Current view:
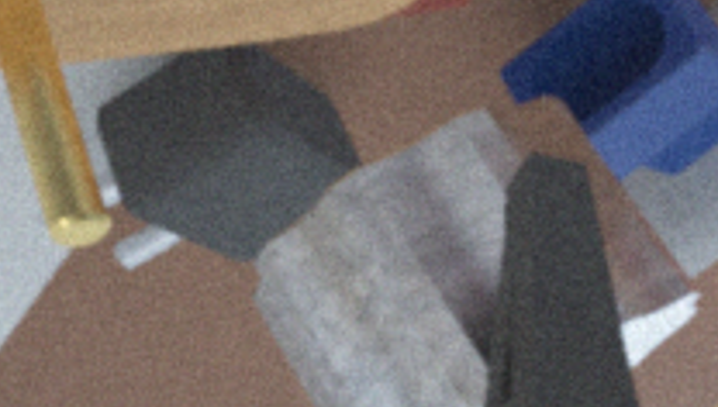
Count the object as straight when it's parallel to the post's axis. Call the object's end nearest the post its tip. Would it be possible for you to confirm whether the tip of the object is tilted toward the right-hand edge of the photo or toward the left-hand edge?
It is tilted toward the left-hand edge.
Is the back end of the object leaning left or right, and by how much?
Right, 6°
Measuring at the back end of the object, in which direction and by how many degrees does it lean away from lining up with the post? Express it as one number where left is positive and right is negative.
-6°
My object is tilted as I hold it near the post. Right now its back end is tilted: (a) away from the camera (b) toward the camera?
a
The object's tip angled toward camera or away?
toward
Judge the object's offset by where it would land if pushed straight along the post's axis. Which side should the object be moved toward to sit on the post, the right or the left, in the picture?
left
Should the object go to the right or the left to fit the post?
It should go to the left.
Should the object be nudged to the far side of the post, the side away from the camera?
No
